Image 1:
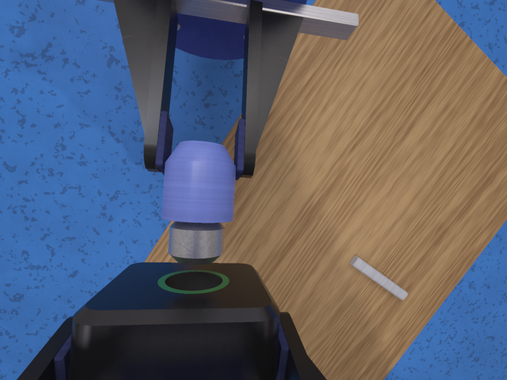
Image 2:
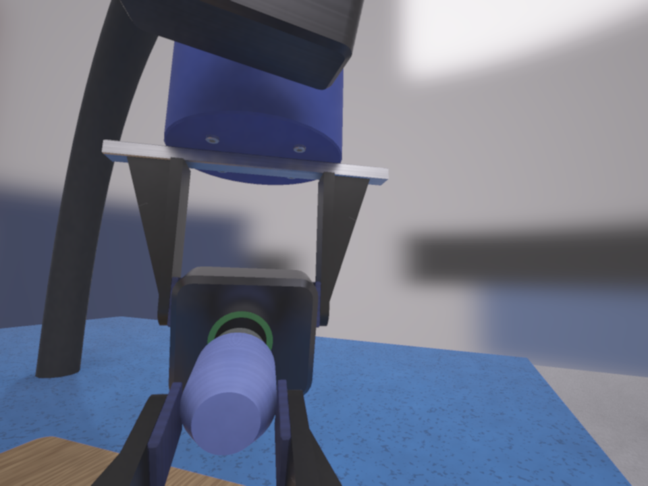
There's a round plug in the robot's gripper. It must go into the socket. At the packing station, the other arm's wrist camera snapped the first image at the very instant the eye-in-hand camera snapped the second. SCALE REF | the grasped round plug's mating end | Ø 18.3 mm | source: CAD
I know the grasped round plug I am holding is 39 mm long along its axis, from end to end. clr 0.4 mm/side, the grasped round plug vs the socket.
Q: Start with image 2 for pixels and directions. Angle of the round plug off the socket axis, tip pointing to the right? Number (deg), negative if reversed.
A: 0

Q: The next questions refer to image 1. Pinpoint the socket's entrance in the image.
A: (194, 280)

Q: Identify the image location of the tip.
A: (195, 259)

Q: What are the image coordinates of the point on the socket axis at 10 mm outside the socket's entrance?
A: (196, 250)

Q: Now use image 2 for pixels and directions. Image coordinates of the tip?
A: (239, 350)

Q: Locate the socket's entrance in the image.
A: (240, 342)

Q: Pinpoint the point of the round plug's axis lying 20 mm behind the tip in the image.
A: (234, 380)

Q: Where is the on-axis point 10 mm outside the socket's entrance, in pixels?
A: (238, 354)

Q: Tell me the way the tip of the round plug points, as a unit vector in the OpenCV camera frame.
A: [-0.18, -0.10, 0.98]

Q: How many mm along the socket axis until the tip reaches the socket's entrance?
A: 6.9 mm

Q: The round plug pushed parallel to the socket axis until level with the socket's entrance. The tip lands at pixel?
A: (240, 342)

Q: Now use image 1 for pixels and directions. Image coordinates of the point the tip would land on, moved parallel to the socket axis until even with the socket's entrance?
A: (194, 280)
